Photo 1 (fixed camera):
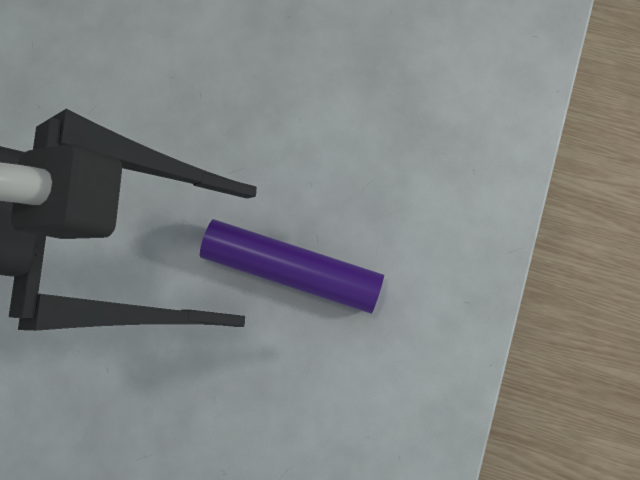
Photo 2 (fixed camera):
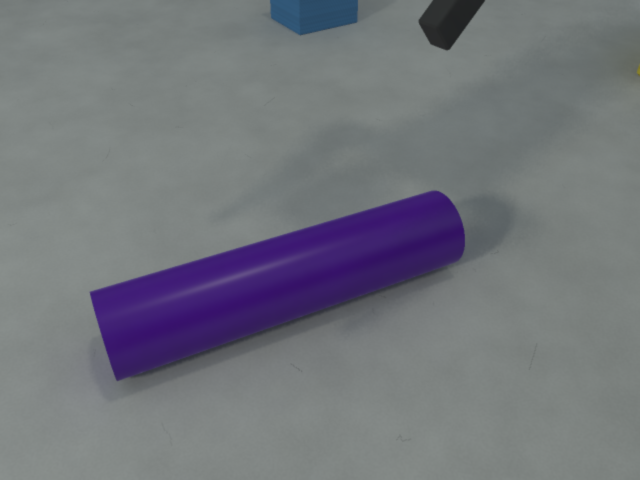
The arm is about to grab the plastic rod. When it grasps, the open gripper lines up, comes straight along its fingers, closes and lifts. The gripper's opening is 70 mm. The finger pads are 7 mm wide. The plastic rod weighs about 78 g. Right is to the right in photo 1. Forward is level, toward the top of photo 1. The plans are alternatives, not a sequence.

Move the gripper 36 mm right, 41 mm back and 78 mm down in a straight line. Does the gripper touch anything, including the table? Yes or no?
Yes

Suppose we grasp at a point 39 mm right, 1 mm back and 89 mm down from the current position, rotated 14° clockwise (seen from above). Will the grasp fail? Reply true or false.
false

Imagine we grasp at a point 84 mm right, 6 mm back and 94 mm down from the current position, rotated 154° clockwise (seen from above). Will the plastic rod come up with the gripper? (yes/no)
no

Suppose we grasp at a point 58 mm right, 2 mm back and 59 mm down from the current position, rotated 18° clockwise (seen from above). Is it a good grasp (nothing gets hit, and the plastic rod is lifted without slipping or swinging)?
No

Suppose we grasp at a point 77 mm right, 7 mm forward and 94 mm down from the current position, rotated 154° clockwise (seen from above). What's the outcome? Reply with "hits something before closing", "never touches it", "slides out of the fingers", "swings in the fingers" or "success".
slides out of the fingers
